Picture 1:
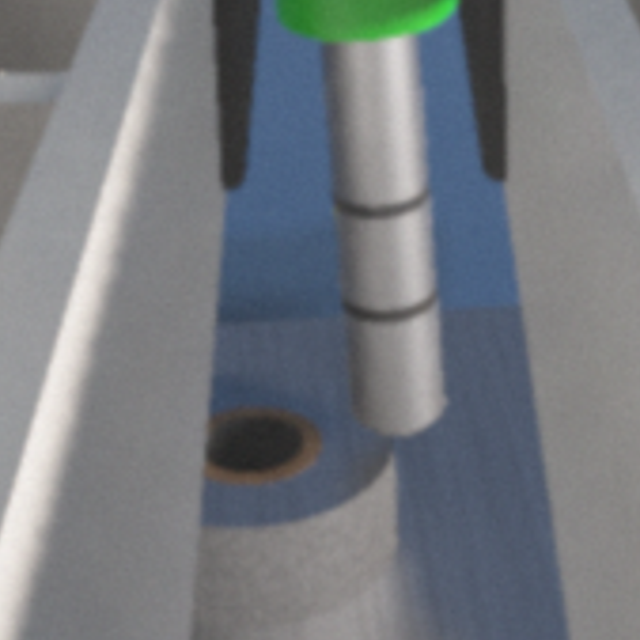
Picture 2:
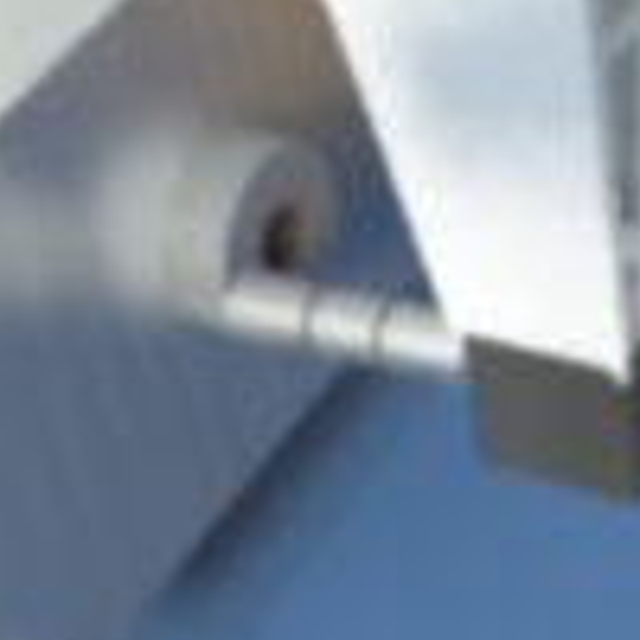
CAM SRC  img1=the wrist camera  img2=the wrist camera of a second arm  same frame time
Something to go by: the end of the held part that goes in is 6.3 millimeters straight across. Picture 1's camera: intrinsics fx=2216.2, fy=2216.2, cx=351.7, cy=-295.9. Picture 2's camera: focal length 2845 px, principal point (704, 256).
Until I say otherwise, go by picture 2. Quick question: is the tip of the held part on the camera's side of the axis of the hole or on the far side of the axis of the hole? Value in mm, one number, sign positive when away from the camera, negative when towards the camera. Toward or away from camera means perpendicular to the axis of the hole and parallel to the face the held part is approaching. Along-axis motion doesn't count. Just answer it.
-7.3

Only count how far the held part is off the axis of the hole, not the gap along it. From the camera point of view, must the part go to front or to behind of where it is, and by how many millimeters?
To behind, 7.3 mm

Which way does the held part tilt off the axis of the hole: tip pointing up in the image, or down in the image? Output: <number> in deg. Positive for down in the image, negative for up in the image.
3

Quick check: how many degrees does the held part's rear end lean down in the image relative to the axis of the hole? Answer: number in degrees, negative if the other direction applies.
-3

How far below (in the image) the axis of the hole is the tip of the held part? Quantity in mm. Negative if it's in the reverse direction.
6.8

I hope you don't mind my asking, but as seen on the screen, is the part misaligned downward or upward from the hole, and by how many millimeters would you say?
Downward, 6.8 mm

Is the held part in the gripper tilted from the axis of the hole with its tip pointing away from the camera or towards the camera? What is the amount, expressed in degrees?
Towards, 1°
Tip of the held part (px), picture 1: (398, 417)
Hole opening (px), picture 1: (252, 444)
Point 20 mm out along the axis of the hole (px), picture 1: (239, 171)
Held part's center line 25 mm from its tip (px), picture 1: (371, 77)
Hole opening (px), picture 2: (280, 240)
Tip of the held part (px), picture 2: (237, 302)
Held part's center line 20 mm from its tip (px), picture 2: (421, 339)
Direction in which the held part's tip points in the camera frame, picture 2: [-0.91, -0.17, 0.38]
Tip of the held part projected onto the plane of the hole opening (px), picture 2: (223, 298)
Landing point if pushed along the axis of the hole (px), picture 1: (399, 438)
